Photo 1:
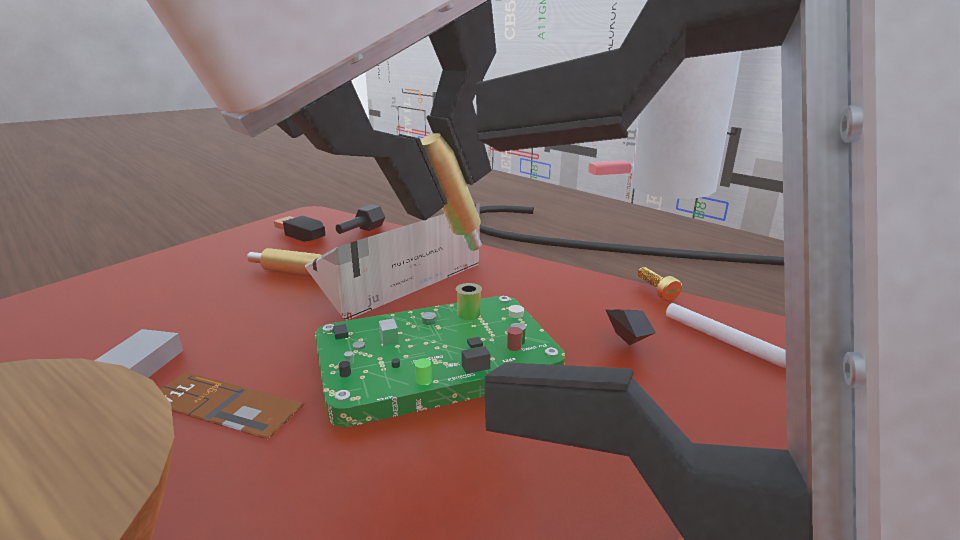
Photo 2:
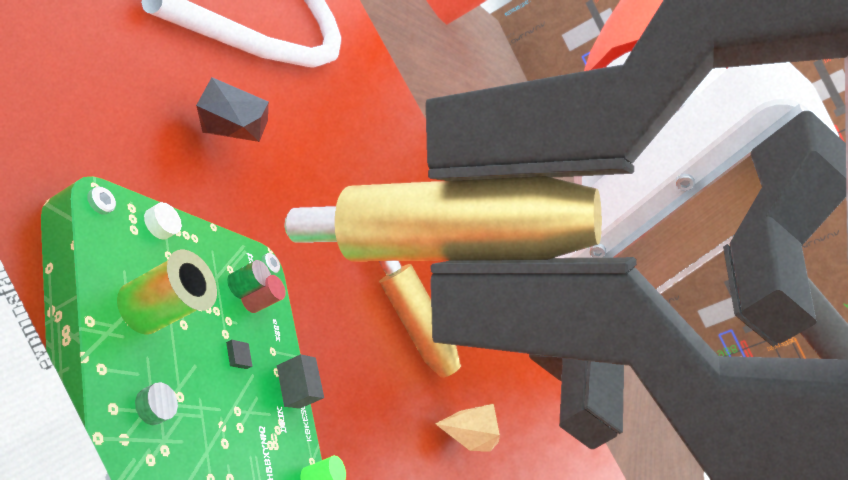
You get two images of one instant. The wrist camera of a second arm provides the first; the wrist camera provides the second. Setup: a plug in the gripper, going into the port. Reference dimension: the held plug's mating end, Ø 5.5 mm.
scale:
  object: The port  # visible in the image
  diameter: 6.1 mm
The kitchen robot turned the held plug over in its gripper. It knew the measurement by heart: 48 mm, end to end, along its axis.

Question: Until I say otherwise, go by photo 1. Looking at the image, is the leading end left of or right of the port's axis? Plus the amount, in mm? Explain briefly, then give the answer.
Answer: Leading end at [475, 247], port at [468, 288]
Gap along the axis ≈ 18.9 mm
Pushed straight in, it lands at [475, 290]
Its miss has a component of 6.5 px right
Scale that way ≈ 2.45 px/mm
Offset = 6.5 / 2.45 = 2.7 mm
Final answer: right, 2.7 mm
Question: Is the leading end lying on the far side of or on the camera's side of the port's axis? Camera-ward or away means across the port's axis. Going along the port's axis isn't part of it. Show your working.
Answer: Photo 1: leading end at [475, 247], port at [468, 288]
Photo 2: leading end at [291, 225], port at [192, 279]
Let g be the gap along the axis, d the offset away from photo 1's camera, and s the offset to the right in photo 1
s ≈ 2.7 mm
In photo 1 it looks 16.1 mm out along the axis: 0.9 g + 0.44 d = 16.1
In photo 2 it looks -0.2 mm across the axis (down is positive): -0.79 d - 0.61 s = -0.2
Solving: g = 18.8 mm, d = -1.8 mm
Final answer: camera's side
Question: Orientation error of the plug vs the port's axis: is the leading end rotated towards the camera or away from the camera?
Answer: away
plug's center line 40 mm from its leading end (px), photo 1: [438, 159]
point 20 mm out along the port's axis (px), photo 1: [468, 243]
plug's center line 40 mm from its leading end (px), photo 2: [539, 218]
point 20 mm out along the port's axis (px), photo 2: [288, 228]
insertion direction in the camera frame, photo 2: [-0.85, 0.42, 0.33]
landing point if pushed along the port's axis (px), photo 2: [202, 273]
